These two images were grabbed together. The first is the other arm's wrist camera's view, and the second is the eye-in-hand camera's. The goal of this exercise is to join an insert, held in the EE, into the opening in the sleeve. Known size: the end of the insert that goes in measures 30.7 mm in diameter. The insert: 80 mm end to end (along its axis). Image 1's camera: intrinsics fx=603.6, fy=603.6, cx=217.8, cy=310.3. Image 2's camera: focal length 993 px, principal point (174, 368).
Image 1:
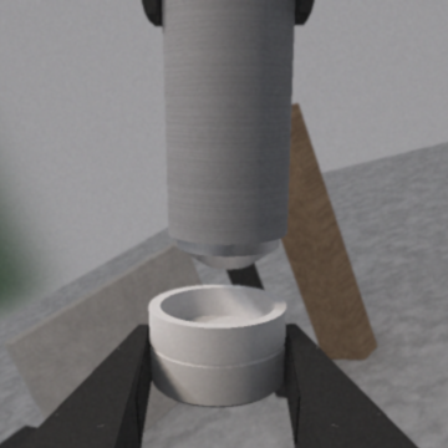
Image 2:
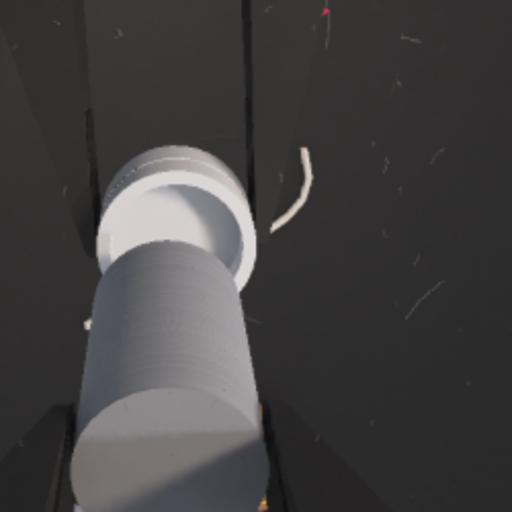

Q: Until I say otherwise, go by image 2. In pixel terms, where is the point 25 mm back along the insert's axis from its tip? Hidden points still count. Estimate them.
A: (167, 337)
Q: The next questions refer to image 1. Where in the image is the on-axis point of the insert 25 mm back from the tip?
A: (227, 178)
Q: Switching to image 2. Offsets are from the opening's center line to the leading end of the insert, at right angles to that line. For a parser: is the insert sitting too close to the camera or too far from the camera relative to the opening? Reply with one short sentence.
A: It is too far from the camera.
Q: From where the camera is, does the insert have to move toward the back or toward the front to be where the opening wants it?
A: front
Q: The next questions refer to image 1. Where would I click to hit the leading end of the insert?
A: (227, 263)
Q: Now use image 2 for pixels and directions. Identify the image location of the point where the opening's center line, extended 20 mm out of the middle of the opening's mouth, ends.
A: (178, 279)
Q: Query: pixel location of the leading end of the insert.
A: (166, 293)
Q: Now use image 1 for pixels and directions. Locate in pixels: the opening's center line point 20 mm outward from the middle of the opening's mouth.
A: (217, 237)
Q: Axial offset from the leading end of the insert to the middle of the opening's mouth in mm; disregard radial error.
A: 10.5 mm
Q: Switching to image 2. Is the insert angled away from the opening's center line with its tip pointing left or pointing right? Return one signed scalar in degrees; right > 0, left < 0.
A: 0
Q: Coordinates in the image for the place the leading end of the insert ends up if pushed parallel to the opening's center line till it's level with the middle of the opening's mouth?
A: (166, 276)
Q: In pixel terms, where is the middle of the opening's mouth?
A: (176, 248)
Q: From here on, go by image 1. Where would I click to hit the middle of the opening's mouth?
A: (217, 304)
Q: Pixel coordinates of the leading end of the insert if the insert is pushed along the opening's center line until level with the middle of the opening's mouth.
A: (227, 296)
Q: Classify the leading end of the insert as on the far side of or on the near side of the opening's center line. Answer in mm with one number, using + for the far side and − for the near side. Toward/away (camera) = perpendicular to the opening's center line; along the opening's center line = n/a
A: 7.5
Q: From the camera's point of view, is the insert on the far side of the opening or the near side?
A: The far side
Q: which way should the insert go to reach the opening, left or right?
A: left
